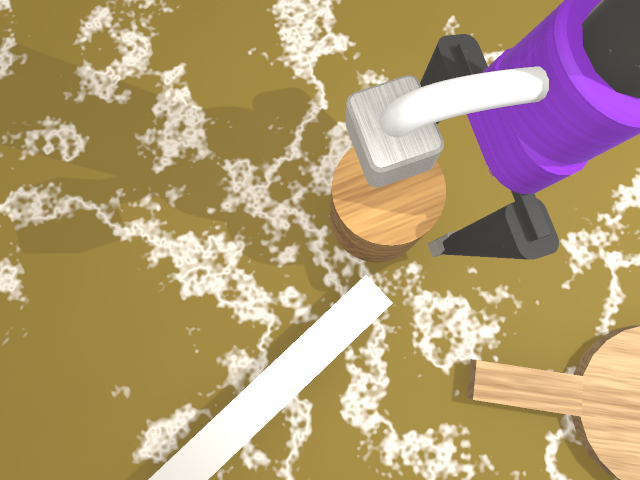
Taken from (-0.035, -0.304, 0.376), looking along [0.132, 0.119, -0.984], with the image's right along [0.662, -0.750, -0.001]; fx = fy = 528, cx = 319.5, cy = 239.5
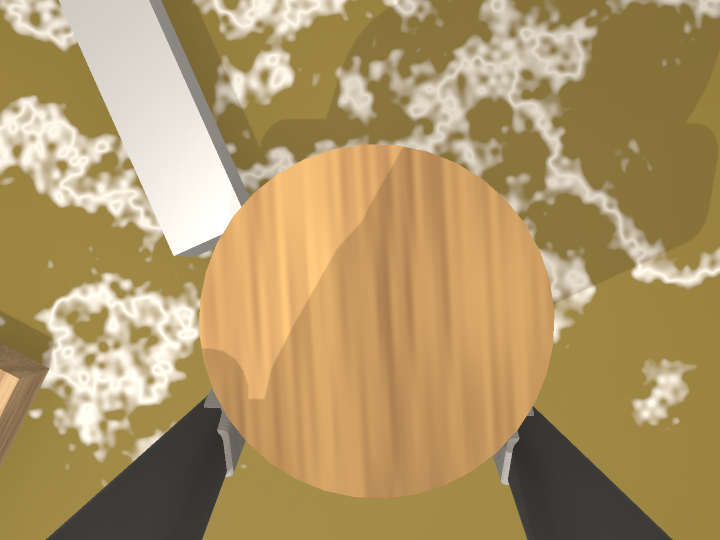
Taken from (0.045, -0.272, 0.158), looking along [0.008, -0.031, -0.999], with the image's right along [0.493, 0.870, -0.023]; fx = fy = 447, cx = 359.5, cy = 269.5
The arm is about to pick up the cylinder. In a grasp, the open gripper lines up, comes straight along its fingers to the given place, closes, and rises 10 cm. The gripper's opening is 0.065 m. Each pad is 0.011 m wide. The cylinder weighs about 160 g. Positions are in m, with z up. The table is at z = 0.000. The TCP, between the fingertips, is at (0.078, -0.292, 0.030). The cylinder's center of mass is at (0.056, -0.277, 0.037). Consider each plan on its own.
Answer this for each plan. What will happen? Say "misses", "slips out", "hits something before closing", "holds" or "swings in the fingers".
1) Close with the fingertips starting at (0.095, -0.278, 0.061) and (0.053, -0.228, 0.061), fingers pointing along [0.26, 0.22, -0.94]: hits something before closing
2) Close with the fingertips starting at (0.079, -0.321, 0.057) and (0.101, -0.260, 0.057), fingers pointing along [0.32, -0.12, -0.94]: slips out
